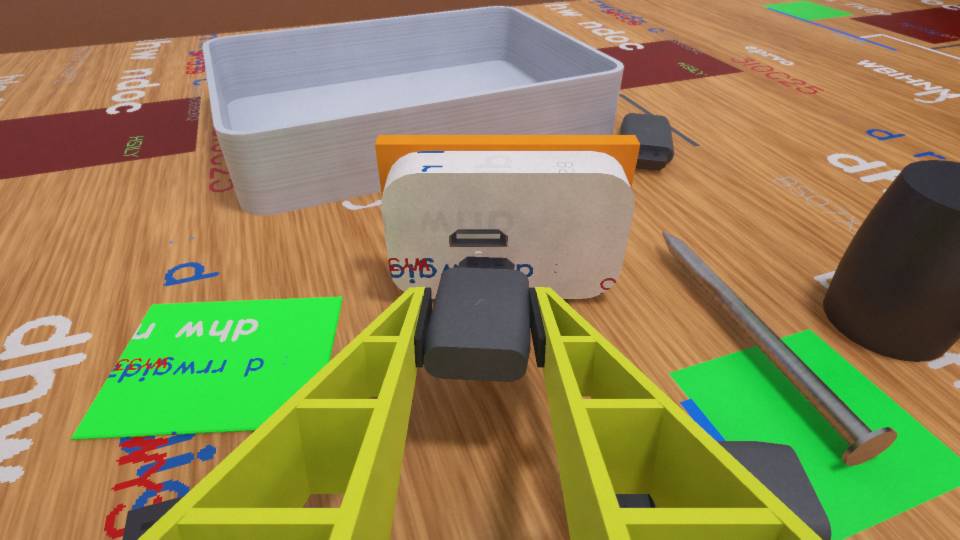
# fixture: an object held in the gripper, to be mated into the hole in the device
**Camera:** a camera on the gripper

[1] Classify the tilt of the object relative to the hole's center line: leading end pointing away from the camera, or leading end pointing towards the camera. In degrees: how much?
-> away, 10°
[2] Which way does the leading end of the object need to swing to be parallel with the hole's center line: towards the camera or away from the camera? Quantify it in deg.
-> towards, 10°
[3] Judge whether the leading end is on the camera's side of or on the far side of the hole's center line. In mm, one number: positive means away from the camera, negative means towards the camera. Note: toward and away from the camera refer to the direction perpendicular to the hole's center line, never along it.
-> 3.7
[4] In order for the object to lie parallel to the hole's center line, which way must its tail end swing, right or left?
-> right
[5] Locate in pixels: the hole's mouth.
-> (478, 238)
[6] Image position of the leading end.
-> (486, 264)
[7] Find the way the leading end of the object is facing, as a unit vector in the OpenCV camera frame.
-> [0.07, -0.48, 0.87]
